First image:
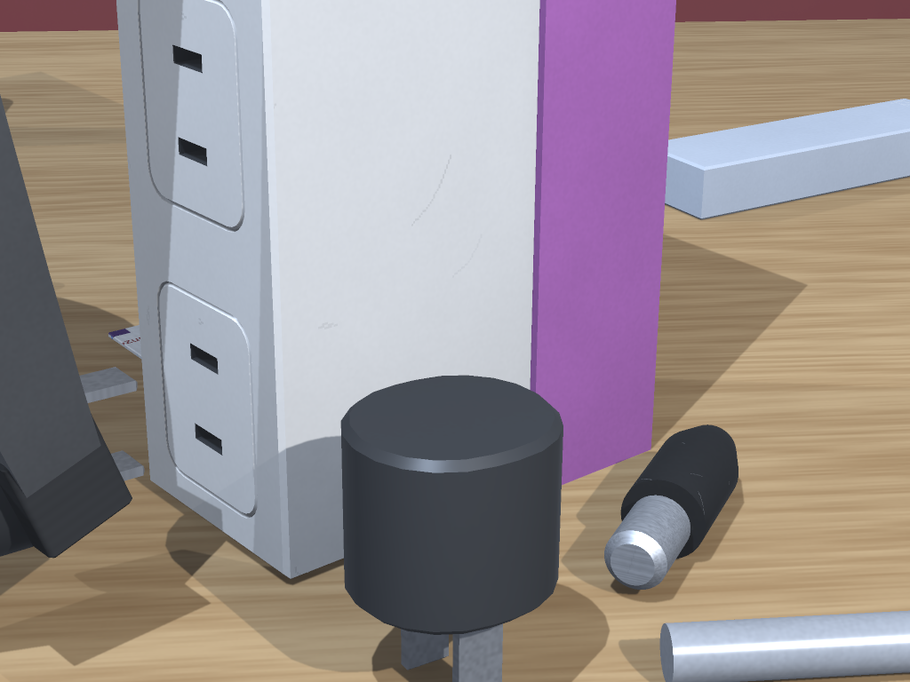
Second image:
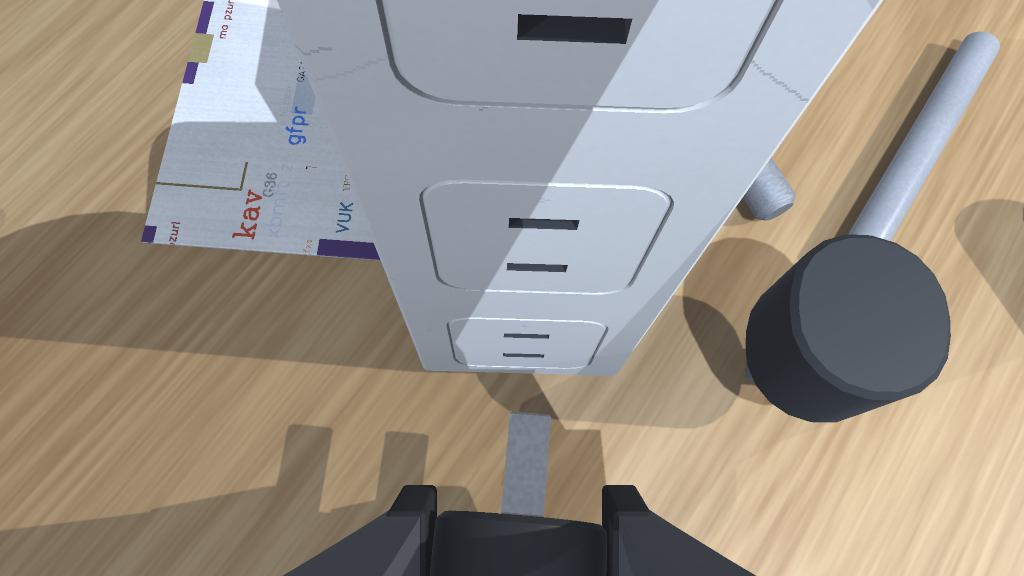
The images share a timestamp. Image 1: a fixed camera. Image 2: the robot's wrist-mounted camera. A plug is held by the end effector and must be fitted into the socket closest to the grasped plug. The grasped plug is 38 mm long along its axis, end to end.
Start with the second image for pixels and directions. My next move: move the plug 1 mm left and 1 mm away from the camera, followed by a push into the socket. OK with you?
Not yet. Swing the plug's tail end 4 degrees right, pivoting on its leading end. Then make that move, and guide it straight in.
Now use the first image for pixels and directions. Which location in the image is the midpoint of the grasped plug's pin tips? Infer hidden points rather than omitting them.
[131, 420]
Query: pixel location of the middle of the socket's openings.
[206, 399]
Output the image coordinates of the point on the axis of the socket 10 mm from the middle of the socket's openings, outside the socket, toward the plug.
[144, 418]
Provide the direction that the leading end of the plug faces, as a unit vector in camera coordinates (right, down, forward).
[0.81, -0.22, 0.55]
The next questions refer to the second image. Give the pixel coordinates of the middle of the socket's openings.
[524, 346]
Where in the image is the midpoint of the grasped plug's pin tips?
[529, 420]
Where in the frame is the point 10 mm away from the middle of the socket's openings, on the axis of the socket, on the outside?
[523, 405]
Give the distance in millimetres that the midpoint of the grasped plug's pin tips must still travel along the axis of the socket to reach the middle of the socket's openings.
13 mm
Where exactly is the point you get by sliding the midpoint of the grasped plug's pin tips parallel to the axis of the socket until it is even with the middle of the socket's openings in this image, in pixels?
[531, 345]
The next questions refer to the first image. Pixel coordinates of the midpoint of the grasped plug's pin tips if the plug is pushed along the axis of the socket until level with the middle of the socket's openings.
[209, 396]
